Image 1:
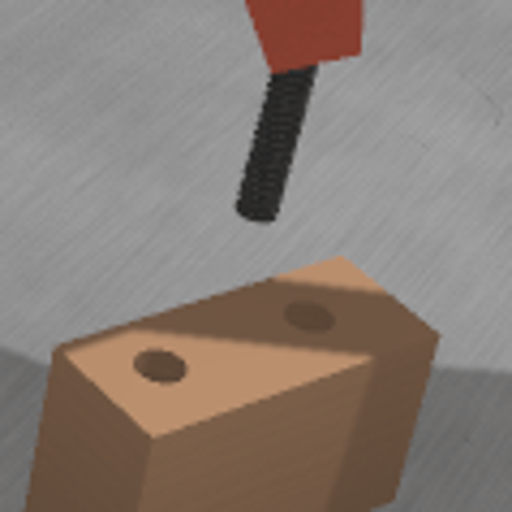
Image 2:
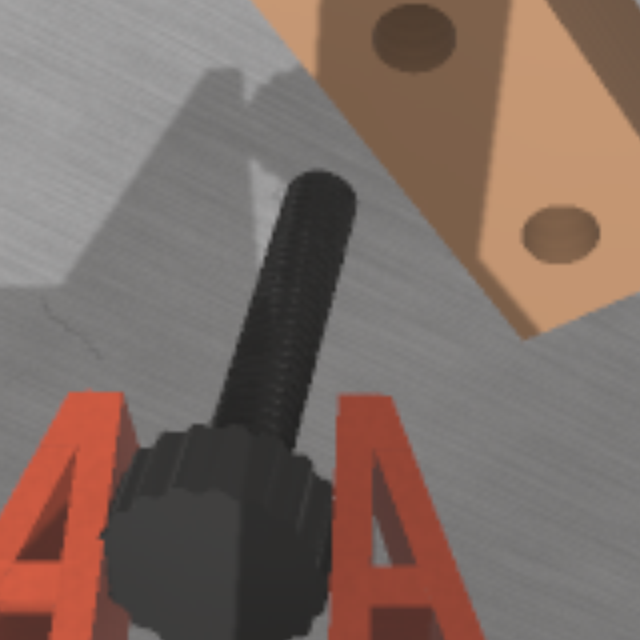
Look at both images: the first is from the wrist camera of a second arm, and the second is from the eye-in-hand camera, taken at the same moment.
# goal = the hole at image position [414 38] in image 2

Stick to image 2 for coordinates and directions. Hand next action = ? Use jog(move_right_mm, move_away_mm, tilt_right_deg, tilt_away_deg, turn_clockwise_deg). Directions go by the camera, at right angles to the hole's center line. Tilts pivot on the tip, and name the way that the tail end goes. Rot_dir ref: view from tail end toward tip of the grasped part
jog(7.0, -8.6, 7, 4, 0)
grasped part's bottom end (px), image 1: x=255, y=213
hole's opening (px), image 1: x=309, y=316
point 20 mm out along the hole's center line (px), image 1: x=340, y=188
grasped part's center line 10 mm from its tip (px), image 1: x=274, y=145
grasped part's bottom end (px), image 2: x=322, y=198
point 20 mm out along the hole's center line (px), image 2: x=414, y=195
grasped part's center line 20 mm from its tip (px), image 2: x=273, y=364
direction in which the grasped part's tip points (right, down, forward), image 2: [0.13, -0.49, 0.86]
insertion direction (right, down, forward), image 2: [0.00, -0.56, 0.83]
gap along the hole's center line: 10.5 mm
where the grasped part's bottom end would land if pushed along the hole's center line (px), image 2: x=327, y=118
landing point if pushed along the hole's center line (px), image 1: x=240, y=280
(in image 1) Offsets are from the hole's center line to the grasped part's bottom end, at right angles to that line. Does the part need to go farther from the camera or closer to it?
Closer to the camera, by 4.8 mm.
